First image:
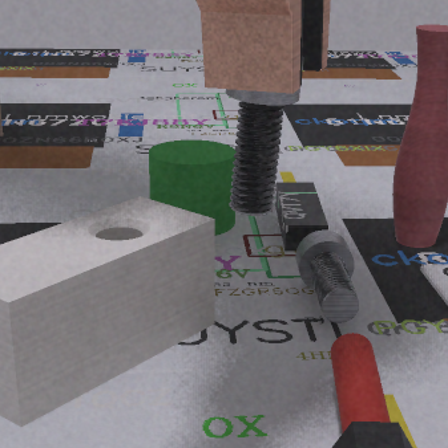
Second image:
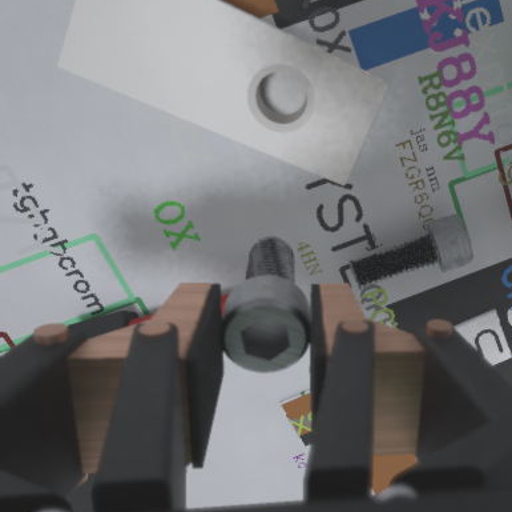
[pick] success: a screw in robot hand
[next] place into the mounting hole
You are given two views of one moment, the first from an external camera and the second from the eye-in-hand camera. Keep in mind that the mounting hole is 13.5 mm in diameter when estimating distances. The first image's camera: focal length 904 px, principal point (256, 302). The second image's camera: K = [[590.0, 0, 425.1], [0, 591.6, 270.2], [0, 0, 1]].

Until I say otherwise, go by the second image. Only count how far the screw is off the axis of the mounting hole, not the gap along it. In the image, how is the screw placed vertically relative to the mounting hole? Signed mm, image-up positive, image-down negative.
-39 mm

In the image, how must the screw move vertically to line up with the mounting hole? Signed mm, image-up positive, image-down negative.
+39 mm

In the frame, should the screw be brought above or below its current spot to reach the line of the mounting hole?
Above

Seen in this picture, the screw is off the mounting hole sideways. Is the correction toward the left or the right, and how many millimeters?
Toward the right, 6 mm

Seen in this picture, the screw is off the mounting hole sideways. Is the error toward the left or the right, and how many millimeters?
Toward the left, 6 mm

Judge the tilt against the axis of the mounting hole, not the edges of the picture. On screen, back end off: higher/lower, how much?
Lower, 4.1°
